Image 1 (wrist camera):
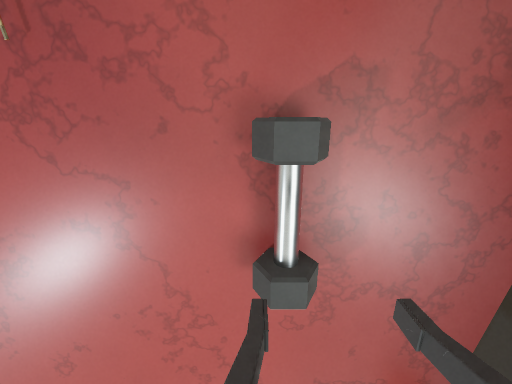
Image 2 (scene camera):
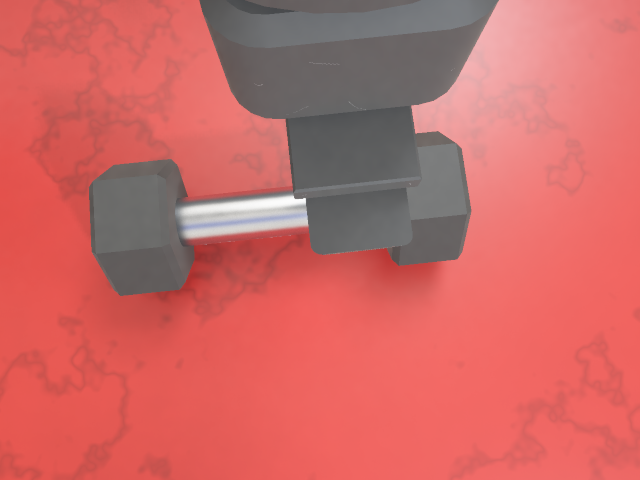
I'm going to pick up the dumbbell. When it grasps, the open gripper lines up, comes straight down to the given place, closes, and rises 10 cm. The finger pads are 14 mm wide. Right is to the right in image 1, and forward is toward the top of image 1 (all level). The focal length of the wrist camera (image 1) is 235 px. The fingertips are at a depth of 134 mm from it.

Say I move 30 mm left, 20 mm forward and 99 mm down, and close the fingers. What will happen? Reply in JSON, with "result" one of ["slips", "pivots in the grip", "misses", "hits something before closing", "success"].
{"result": "success"}
